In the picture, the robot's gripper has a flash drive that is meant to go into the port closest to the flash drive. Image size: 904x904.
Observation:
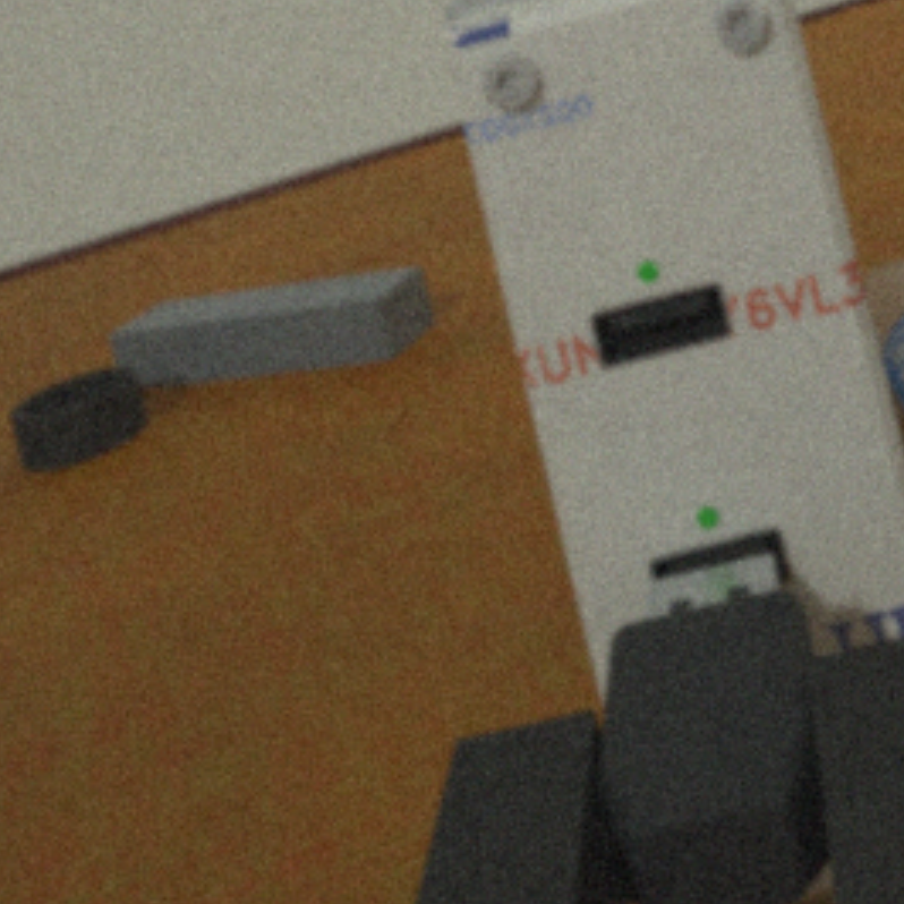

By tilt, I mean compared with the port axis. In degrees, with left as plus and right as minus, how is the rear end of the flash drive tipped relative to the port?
+3°
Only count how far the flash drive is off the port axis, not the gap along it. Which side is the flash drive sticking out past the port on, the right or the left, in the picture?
left
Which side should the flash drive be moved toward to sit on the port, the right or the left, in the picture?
right
